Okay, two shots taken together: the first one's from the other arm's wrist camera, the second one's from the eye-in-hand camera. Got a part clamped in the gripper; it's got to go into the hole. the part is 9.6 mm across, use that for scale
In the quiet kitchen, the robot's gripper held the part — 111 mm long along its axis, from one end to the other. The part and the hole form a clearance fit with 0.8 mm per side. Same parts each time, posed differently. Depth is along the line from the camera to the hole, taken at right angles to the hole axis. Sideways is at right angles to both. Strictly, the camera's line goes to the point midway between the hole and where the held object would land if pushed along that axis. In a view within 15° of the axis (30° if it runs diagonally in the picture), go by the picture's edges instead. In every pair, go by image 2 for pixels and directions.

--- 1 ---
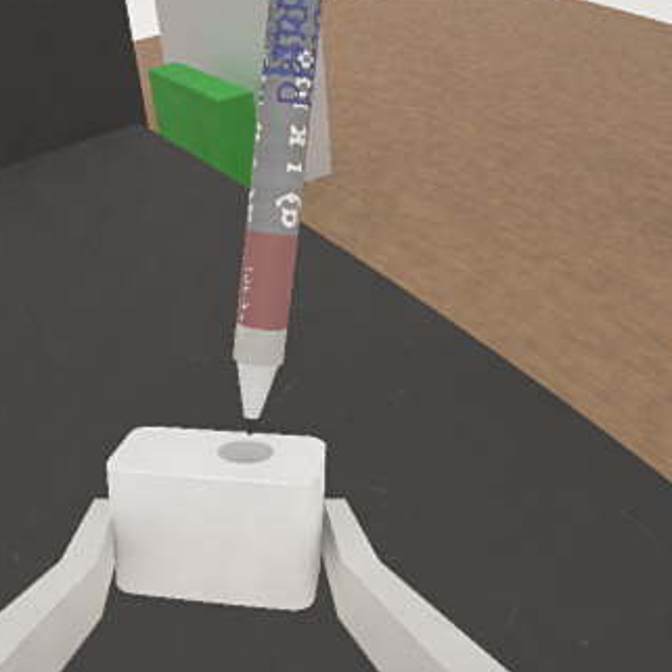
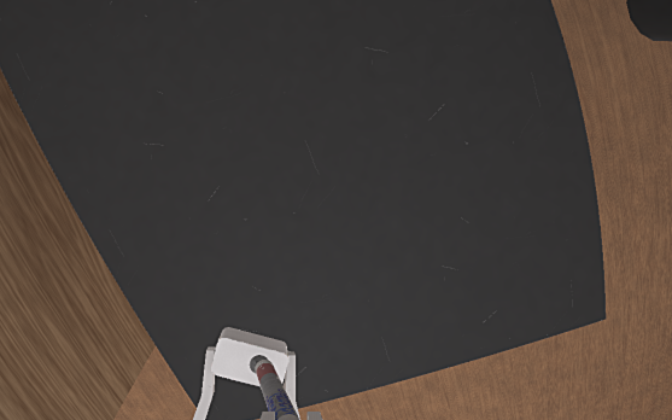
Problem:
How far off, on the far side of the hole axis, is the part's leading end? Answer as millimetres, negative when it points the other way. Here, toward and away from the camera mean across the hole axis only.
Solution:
-2.9

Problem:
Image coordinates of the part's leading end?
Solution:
(261, 360)

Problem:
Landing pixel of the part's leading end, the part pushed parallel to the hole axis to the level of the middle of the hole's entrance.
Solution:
(261, 359)

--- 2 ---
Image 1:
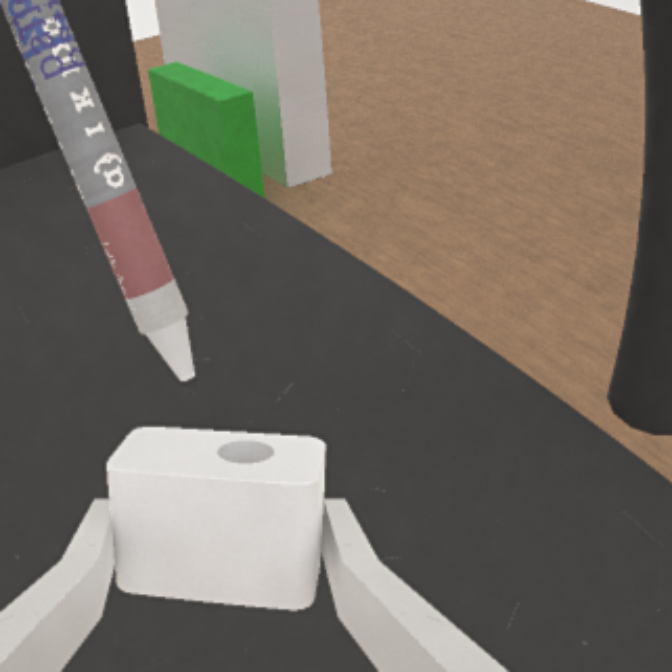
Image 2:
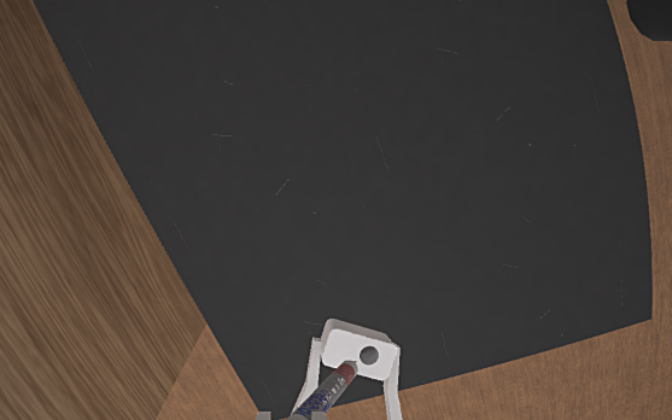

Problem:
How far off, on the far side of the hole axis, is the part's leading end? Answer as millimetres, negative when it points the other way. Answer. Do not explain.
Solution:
-4.8

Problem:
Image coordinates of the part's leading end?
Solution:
(355, 361)

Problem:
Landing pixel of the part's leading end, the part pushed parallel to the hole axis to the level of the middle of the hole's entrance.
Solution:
(352, 355)

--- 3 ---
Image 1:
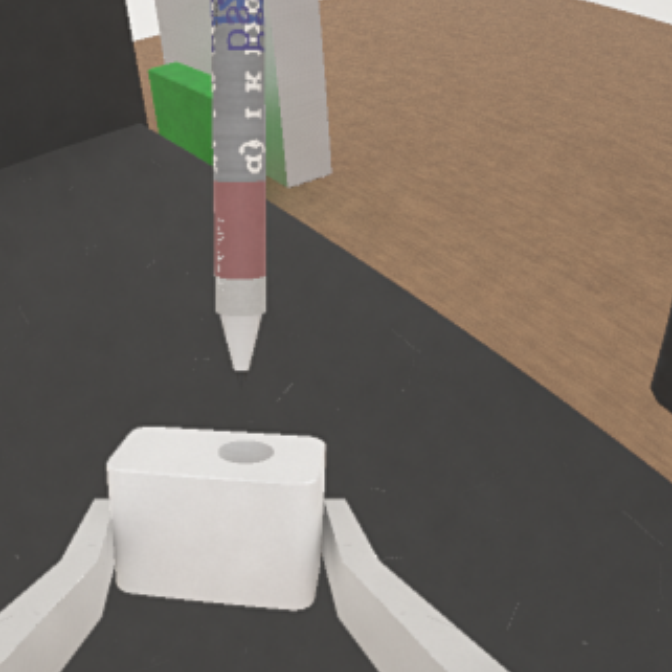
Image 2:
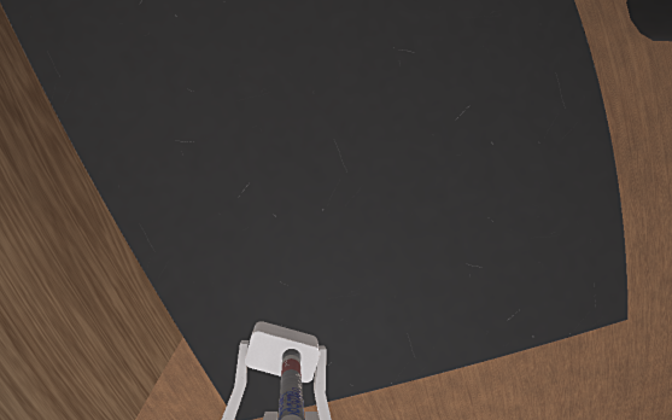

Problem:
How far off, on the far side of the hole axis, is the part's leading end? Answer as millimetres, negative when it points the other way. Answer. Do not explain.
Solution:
-4.8

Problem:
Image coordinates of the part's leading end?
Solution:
(291, 355)

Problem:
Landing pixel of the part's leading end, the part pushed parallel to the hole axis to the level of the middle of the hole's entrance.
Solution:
(291, 349)
